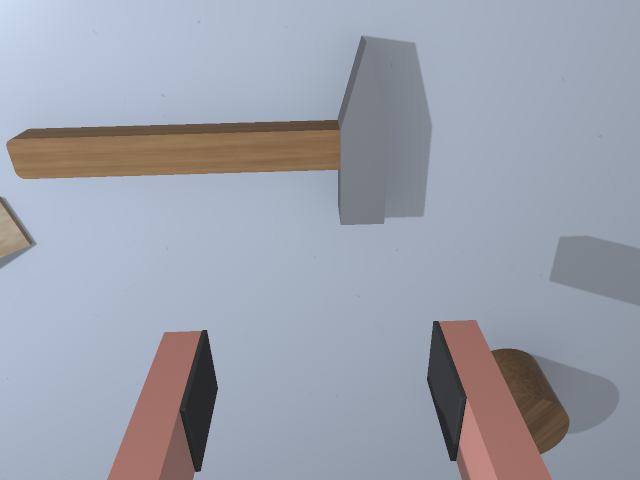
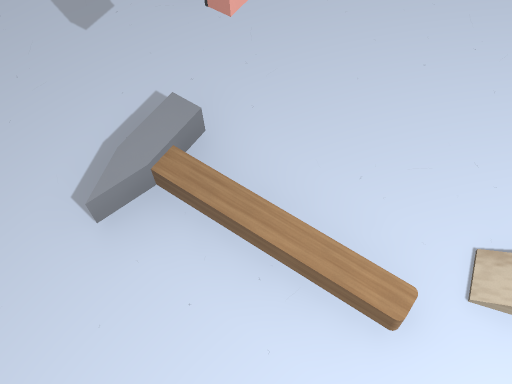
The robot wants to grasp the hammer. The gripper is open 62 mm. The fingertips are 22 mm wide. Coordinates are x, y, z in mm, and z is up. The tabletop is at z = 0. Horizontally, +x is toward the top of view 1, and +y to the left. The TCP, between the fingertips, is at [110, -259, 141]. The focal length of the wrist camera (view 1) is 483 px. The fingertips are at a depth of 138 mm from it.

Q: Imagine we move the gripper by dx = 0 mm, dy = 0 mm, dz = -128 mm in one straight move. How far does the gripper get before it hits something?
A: About 119 mm

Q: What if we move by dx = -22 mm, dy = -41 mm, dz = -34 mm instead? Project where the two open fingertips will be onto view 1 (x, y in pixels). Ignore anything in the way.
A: [346, 337] and [512, 330]

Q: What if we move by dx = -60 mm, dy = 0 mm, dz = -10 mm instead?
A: [235, 462] and [404, 455]

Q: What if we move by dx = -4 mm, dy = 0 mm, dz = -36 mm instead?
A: [231, 295] and [405, 288]

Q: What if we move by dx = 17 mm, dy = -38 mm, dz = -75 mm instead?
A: [332, 196] and [485, 190]
